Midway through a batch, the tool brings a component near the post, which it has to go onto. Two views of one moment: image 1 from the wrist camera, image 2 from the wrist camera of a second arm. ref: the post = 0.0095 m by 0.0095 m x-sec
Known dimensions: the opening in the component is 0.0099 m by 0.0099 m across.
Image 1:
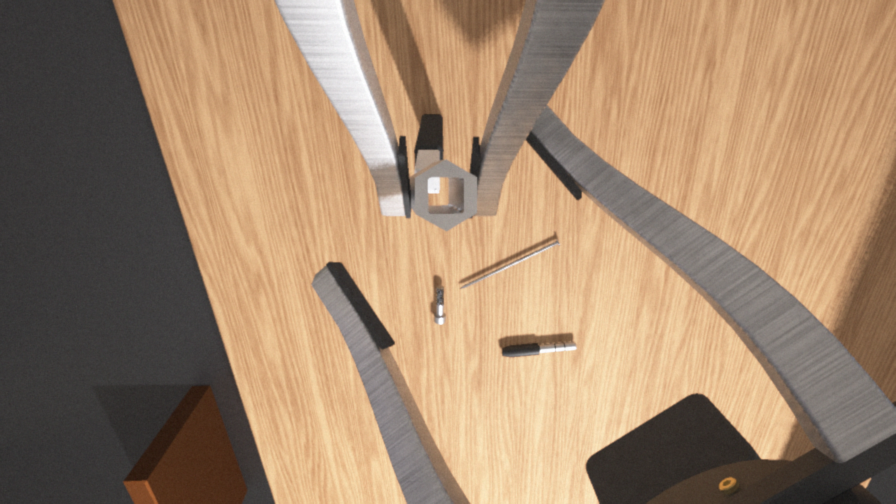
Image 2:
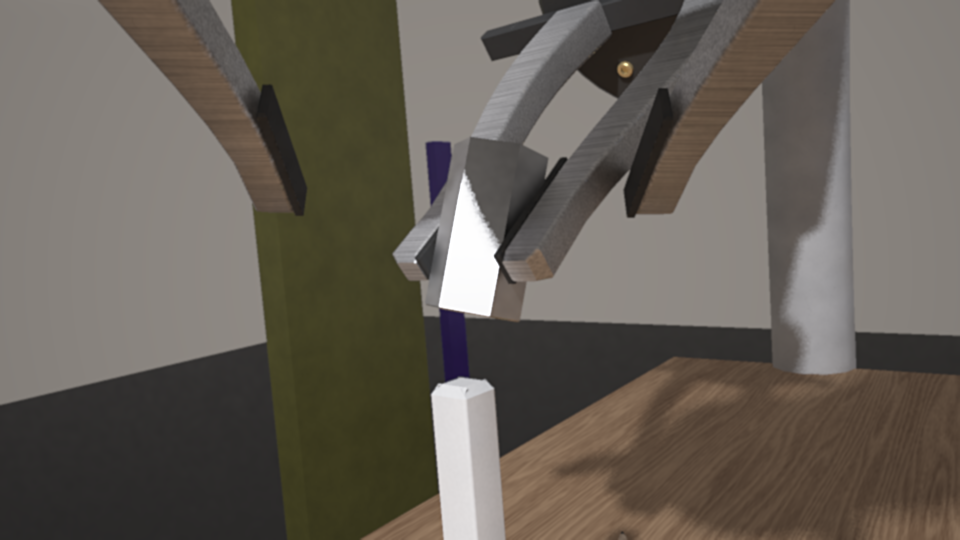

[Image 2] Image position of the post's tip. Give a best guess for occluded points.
[462, 382]
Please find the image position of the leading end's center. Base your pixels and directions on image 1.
[434, 191]
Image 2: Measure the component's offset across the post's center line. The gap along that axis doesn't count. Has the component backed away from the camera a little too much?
No
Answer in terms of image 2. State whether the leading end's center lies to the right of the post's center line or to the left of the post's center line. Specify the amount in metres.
0.0030 m right
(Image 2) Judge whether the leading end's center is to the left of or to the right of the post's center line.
right
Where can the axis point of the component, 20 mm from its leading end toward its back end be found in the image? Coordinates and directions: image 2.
[489, 216]
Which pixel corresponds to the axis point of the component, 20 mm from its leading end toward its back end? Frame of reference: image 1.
[440, 193]
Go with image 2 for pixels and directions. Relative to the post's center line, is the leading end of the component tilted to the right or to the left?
left
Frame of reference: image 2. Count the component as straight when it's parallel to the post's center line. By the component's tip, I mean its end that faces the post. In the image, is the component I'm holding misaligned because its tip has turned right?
No
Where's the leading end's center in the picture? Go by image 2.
[471, 313]
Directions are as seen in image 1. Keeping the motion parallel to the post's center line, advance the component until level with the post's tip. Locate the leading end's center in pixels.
[434, 179]
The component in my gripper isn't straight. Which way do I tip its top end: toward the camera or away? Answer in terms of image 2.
Toward the camera.
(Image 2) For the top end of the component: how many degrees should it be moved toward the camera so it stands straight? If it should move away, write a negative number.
+8°
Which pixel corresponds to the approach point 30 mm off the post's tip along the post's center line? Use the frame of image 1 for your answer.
[424, 209]
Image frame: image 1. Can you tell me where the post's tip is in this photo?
[426, 182]
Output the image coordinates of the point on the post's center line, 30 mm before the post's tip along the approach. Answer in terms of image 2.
[450, 236]
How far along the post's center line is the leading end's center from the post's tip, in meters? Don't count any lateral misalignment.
0.0142 m
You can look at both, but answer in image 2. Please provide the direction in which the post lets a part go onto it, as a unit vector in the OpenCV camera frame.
[0.08, 0.99, 0.09]
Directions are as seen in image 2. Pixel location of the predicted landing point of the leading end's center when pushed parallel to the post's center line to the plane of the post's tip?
[477, 382]
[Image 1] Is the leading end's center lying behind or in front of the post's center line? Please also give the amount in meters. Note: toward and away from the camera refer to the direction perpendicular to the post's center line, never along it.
0.0013 m in front
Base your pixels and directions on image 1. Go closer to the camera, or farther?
Farther.
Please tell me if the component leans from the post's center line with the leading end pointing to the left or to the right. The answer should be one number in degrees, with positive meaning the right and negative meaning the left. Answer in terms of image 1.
-5
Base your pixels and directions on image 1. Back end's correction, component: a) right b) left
b
